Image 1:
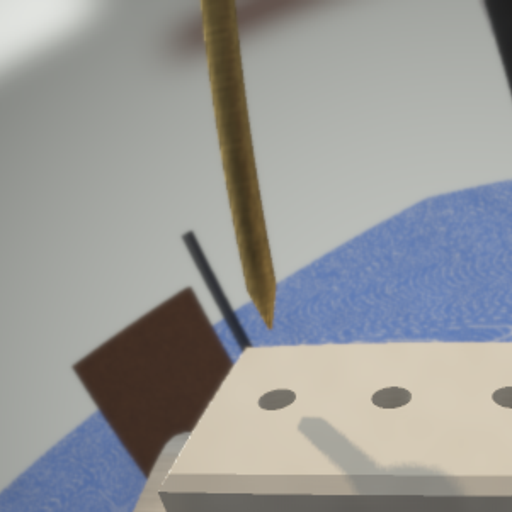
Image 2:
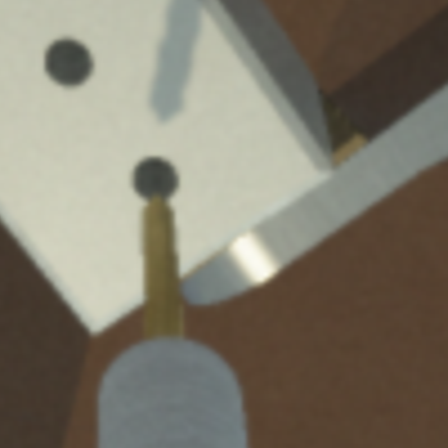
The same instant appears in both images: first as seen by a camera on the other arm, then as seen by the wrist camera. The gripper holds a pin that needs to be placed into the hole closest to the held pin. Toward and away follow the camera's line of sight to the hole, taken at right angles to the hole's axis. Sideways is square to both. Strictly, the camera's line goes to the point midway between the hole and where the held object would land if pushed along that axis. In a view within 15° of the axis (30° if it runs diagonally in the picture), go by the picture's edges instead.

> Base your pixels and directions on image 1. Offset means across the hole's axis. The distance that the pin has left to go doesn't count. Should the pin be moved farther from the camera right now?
Yes
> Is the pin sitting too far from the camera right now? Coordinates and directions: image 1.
No
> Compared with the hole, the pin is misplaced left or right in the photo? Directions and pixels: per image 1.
Right
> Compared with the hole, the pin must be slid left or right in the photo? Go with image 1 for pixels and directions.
Left
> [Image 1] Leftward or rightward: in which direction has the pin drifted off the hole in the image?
Rightward
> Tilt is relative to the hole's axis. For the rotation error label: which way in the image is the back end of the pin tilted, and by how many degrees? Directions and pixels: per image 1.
Left, 1.9°
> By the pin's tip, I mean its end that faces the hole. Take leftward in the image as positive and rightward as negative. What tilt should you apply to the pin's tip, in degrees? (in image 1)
1.9°
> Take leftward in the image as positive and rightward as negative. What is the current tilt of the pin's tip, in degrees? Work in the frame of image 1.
-1.9°
